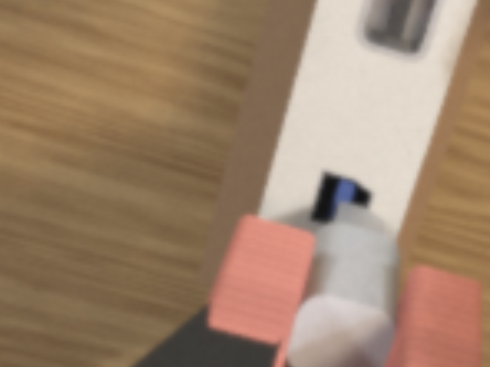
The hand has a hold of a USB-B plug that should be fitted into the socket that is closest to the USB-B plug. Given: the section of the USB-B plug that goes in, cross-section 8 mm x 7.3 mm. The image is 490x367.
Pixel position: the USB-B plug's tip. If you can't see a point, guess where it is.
(356, 230)
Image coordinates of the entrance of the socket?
(342, 203)
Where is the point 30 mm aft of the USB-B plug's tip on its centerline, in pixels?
(343, 324)
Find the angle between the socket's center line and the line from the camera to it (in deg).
26.2°
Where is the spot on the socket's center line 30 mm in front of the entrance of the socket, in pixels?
(320, 305)
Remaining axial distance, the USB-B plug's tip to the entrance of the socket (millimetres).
1.9 mm
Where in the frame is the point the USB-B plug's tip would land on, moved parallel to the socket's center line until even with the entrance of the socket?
(357, 224)
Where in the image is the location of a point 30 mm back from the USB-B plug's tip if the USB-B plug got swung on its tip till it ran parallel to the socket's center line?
(336, 337)
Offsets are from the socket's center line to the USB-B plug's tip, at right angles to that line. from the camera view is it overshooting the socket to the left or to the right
to the right
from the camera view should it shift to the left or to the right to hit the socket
to the left
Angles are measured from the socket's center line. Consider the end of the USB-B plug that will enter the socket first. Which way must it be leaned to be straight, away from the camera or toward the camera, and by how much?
Toward the camera, 3.8°
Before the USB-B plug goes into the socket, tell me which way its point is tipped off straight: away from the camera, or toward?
Away
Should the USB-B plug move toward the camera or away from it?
toward
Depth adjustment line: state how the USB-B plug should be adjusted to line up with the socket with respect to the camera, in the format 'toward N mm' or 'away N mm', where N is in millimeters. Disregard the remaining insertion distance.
toward 3.1 mm
